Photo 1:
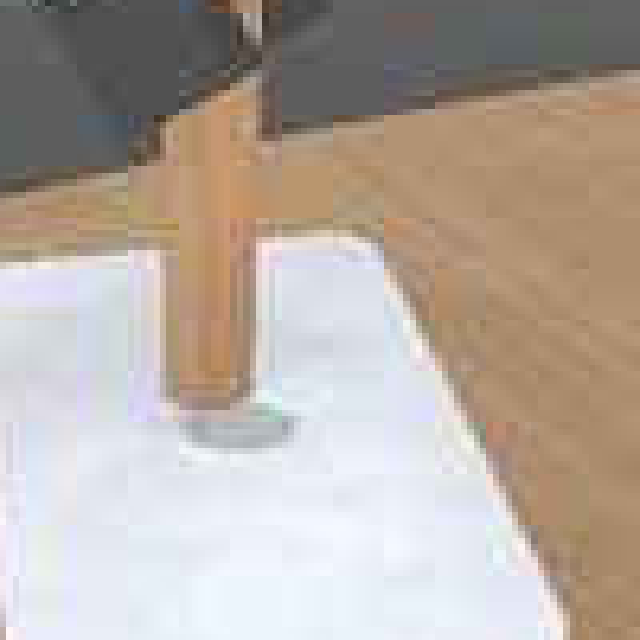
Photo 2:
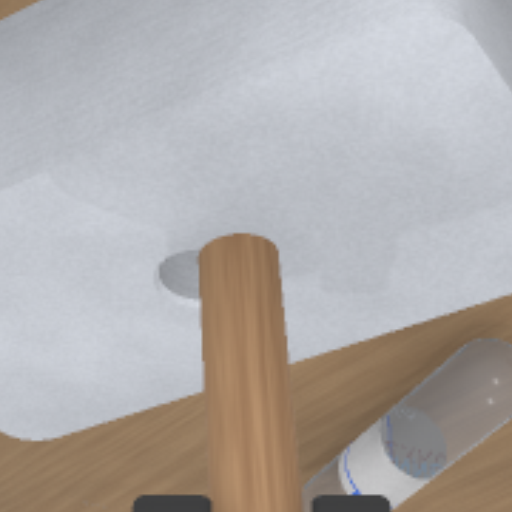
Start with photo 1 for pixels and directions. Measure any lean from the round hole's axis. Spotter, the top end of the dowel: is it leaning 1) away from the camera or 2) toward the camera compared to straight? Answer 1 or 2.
1
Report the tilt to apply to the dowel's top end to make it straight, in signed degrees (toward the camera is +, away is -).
+3°
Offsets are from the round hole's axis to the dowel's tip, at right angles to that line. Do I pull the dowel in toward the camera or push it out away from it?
Pull it in toward the camera, 7.4 mm.
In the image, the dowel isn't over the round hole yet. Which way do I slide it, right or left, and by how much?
Right, 4.0 mm
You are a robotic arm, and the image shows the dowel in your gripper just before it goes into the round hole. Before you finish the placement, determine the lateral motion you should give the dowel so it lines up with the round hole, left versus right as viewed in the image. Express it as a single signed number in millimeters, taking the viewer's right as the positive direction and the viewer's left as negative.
+4.0 mm
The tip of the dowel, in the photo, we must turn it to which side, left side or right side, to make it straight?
right
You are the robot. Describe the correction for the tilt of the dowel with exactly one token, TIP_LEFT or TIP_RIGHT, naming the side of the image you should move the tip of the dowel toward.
TIP_RIGHT
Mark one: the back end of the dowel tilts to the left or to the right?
right
